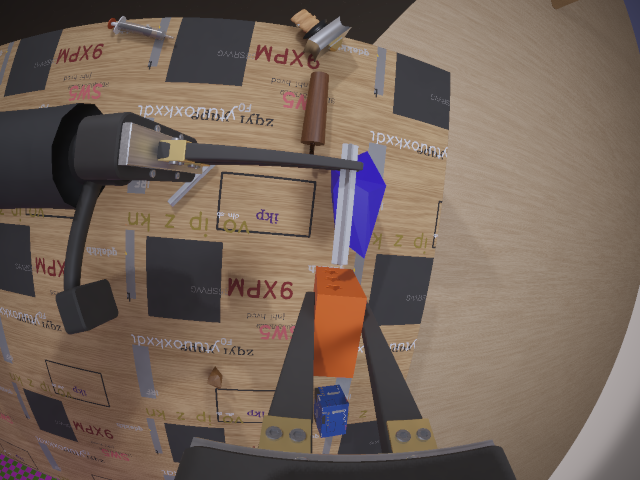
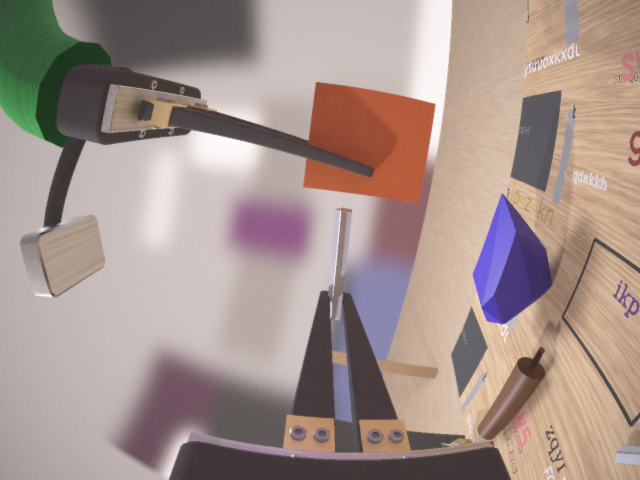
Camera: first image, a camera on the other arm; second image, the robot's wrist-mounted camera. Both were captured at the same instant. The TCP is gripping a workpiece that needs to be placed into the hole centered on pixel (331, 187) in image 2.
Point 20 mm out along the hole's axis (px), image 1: (338, 253)

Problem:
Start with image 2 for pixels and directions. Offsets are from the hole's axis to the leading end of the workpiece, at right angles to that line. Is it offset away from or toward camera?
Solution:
Away
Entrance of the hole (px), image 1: (334, 287)
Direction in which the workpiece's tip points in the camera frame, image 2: [0.06, -0.93, -0.36]
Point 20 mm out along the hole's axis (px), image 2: (326, 223)
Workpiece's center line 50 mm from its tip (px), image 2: (336, 289)

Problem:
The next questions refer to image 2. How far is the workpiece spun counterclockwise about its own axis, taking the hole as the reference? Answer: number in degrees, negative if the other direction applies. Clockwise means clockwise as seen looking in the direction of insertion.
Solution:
7

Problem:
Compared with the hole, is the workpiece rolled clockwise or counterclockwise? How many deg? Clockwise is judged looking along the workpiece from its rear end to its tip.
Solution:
Counterclockwise, 7 degrees
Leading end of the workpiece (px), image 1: (338, 264)
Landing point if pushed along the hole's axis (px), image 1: (336, 282)

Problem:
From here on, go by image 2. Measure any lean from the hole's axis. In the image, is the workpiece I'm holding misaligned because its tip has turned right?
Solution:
No

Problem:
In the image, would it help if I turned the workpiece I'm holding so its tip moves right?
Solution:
Yes
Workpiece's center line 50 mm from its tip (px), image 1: (346, 179)
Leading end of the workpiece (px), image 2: (344, 209)
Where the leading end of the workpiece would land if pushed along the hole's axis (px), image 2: (347, 188)
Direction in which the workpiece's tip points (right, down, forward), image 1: [-0.09, 0.99, 0.11]

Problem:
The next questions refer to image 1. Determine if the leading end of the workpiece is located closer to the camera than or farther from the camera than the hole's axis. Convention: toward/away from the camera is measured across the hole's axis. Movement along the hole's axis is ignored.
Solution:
Farther
